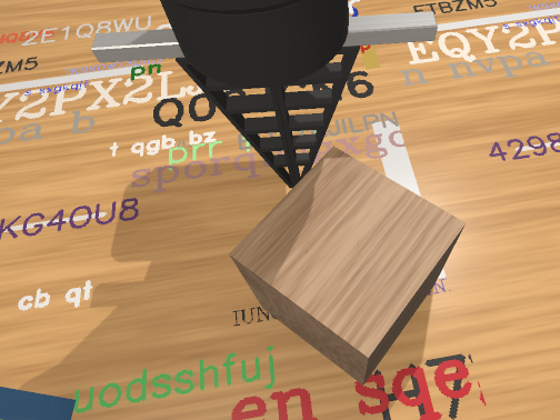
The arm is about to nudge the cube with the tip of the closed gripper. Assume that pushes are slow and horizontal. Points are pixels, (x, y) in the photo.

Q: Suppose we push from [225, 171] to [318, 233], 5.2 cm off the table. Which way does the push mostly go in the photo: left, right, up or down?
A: right

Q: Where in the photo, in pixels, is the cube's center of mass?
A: [349, 272]

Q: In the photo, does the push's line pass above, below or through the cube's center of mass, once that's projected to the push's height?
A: Through it

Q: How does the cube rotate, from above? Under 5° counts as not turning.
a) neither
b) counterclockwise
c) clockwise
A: a
